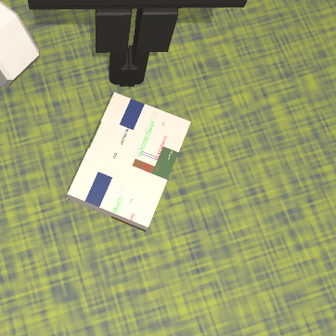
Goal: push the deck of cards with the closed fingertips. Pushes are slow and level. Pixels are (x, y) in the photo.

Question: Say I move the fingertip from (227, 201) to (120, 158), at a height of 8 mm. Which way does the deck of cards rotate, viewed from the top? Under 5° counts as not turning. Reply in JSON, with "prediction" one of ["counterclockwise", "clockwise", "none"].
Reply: {"prediction": "none"}
